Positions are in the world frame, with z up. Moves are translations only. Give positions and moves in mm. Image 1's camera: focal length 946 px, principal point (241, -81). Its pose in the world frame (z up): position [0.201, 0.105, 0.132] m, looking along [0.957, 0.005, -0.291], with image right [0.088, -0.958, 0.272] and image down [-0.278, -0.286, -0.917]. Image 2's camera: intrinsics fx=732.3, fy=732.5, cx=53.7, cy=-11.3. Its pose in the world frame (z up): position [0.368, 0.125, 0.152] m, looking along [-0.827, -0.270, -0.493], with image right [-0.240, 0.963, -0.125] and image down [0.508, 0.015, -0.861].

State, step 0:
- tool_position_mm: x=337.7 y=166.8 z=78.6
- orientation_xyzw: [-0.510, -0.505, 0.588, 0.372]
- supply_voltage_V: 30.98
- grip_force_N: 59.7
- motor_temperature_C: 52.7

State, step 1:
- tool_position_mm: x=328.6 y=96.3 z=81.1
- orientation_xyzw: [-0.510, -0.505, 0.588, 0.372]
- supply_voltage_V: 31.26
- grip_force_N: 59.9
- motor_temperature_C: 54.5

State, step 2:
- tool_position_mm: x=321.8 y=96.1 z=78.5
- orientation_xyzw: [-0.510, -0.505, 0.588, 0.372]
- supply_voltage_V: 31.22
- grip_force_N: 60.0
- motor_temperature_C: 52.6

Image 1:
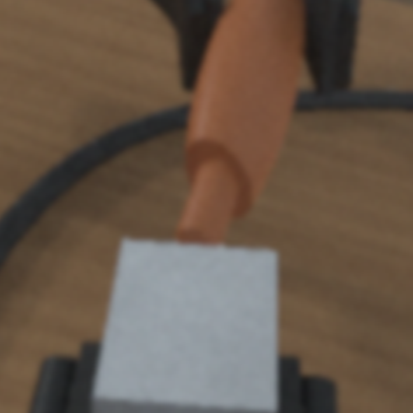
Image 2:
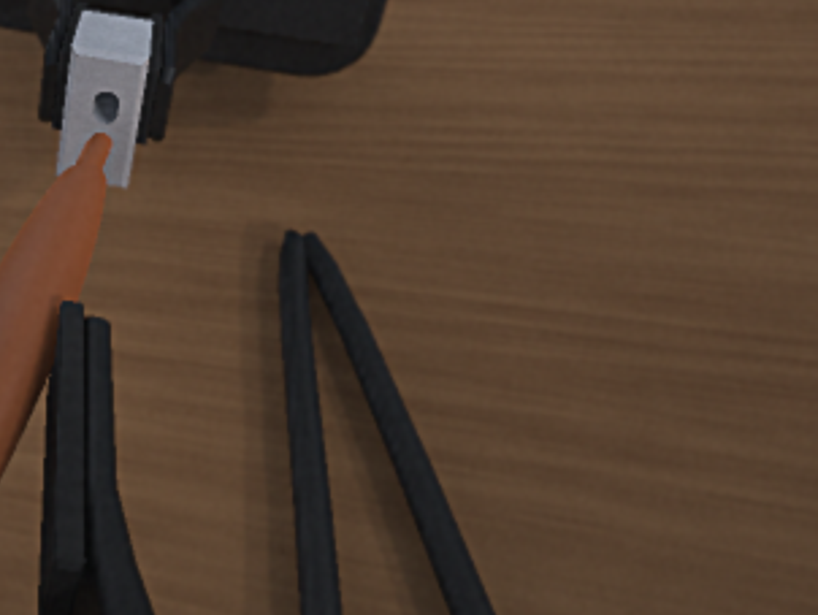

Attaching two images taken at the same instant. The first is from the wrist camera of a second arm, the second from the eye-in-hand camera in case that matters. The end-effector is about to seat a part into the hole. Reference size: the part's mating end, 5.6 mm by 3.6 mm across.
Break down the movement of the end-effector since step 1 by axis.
x=-6.8 y=-0.2 z=-2.6
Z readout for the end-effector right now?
78.5 mm
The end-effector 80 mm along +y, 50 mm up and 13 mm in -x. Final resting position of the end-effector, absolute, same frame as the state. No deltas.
x=308.8 y=176.1 z=128.5
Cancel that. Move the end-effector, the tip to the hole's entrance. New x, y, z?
x=312.2 y=95.5 z=78.1
